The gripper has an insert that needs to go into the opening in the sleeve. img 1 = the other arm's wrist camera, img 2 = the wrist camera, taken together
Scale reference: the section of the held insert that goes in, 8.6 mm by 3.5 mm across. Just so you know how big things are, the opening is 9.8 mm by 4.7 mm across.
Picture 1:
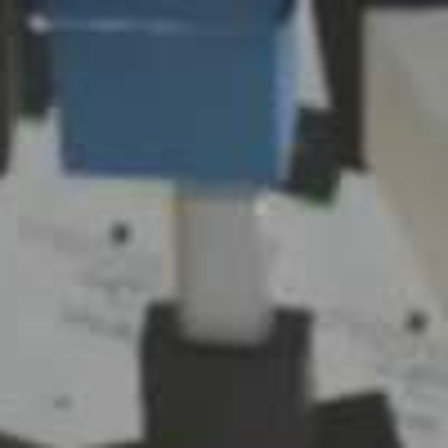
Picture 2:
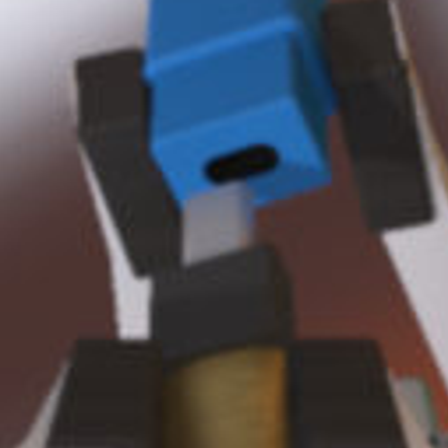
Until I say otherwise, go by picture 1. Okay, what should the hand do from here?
Swing the insert's tail end 4 deg away from the camera, pivoting on its tip. Shift the insert 2.9 mm left. Then push it straight in.
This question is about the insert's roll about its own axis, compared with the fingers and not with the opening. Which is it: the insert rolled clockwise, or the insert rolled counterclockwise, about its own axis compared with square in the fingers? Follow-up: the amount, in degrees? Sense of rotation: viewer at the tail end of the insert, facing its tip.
counterclockwise, 21 deg
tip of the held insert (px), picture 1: [219, 188]
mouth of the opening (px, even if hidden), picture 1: [182, 134]
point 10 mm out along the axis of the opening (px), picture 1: [188, 228]
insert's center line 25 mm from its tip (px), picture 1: [229, 423]
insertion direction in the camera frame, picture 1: [-0.05, -0.91, -0.42]
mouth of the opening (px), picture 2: [241, 164]
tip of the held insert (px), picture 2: [218, 198]
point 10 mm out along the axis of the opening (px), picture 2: [242, 213]
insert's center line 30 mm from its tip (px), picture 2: [223, 377]
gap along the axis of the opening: 5.6 mm
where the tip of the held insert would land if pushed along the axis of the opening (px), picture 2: [218, 171]
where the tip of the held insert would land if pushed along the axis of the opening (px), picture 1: [216, 135]
